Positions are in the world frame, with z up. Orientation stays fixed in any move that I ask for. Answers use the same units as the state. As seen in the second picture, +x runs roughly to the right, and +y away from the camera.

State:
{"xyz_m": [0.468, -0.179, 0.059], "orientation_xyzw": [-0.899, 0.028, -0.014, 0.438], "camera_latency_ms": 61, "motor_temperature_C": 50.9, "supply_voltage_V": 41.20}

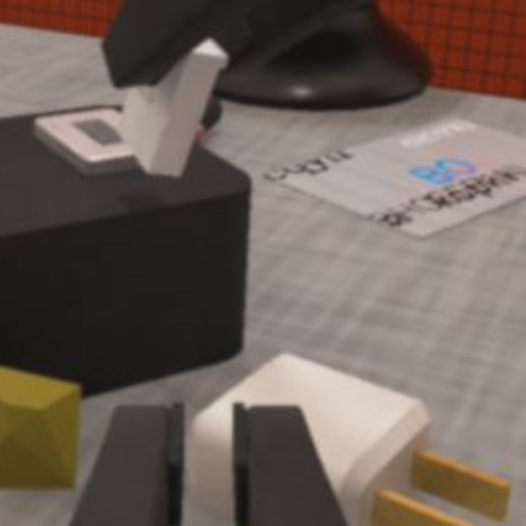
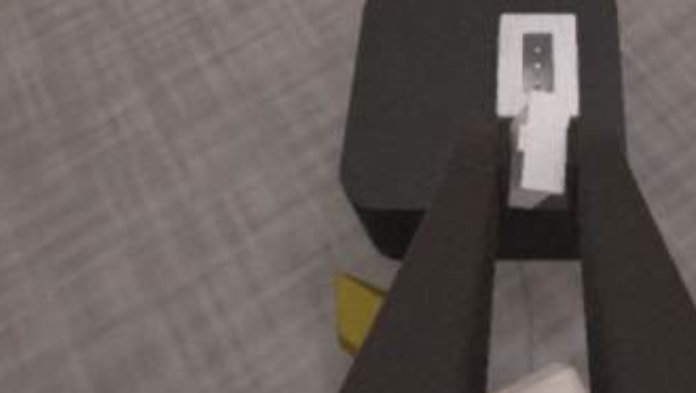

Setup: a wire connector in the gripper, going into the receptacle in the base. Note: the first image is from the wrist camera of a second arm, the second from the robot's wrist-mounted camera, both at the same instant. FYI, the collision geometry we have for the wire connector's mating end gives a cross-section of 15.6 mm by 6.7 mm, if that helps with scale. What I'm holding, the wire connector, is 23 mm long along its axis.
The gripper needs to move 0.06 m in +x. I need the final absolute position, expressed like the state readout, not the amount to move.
[0.528, -0.179, 0.059]
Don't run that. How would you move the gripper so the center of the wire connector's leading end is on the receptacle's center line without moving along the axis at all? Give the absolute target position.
[0.473, -0.153, 0.059]
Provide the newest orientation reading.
[-0.899, 0.028, -0.014, 0.438]
